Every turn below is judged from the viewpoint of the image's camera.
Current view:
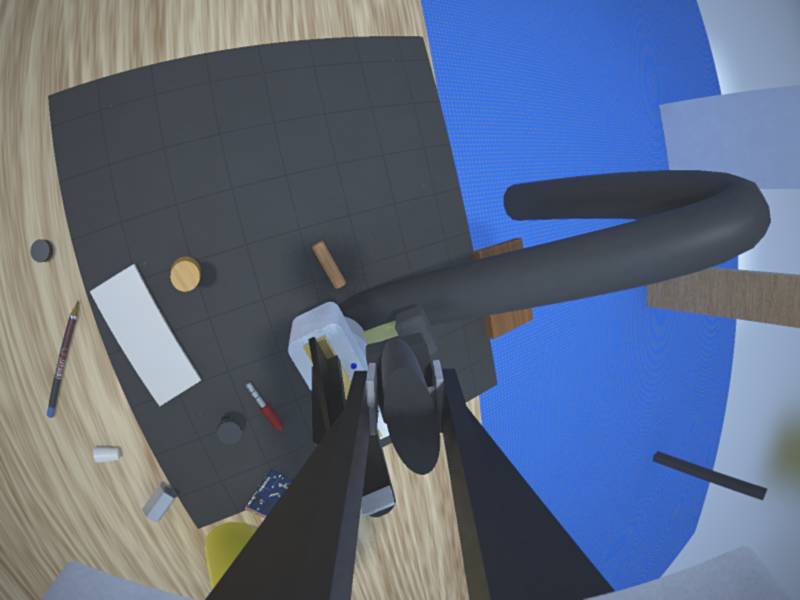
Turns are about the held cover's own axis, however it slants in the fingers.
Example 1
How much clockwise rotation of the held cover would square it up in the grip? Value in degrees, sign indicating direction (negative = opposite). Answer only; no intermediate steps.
10
